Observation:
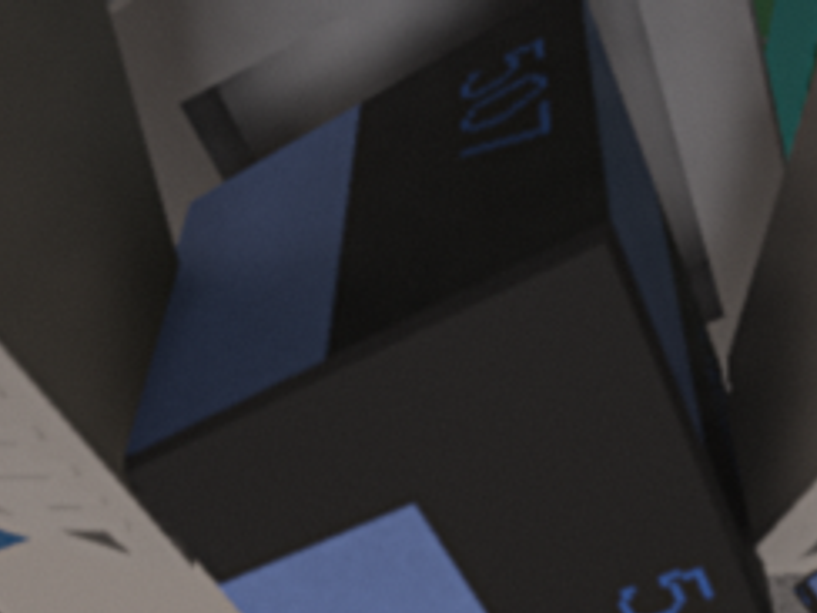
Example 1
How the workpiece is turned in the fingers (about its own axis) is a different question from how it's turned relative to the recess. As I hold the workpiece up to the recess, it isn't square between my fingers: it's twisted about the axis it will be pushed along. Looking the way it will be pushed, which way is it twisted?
Counterclockwise
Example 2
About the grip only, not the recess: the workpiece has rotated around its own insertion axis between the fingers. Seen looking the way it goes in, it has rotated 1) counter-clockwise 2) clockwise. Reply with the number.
1
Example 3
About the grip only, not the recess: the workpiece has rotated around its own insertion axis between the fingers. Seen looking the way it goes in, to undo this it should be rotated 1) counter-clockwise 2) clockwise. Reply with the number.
2
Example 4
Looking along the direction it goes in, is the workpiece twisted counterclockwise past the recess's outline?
Yes.
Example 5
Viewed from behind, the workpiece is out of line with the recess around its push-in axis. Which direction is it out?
Counterclockwise
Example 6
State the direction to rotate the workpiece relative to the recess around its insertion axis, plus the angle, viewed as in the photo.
clockwise, 3°
